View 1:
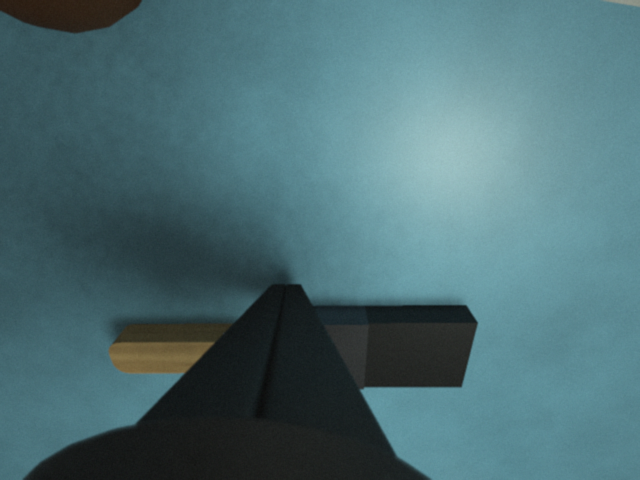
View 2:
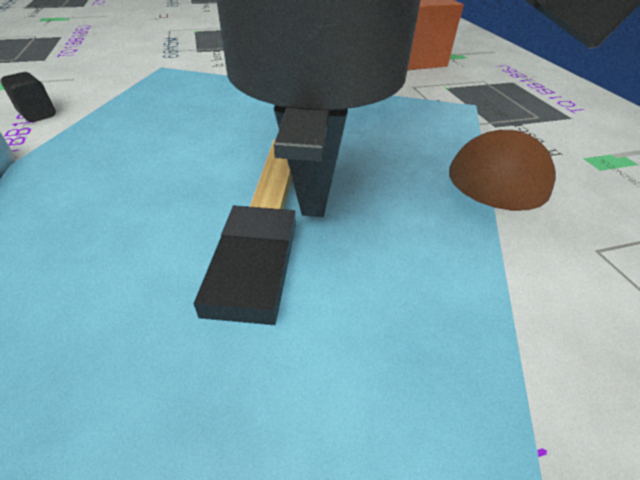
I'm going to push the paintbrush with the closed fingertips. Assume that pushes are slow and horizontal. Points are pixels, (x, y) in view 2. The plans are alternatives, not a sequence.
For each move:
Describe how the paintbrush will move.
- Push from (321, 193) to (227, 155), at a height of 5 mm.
It slides, and turns counterclockwise by about 30° (seen from above).
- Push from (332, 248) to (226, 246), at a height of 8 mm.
It slides, and turns clockwise by about 25° (seen from above).
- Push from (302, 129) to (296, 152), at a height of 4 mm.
It slides along with almost no turn.
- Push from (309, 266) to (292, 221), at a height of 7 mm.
It slides along with almost no turn.
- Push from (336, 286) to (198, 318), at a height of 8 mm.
It slides, and turns clockwise by about 25° (seen from above).
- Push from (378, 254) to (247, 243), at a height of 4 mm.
It slides, and turns clockwise by about 20° (seen from above).
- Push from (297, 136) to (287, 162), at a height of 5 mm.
It slides along with almost no turn.
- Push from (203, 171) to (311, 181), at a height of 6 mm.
It slides, and turns clockwise by about 30° (seen from above).
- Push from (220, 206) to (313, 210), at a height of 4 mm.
It slides, and turns clockwise by about 35° (seen from above).
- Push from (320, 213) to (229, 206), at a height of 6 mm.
It slides, and turns counterclockwise by about 30° (seen from above).
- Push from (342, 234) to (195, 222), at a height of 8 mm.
It slides, and turns clockwise by about 35° (seen from above).
